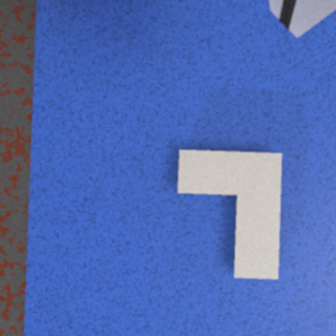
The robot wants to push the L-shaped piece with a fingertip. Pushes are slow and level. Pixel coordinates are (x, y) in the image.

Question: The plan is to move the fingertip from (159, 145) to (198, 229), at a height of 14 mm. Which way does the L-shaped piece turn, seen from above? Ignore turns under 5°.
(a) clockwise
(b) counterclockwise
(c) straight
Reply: b
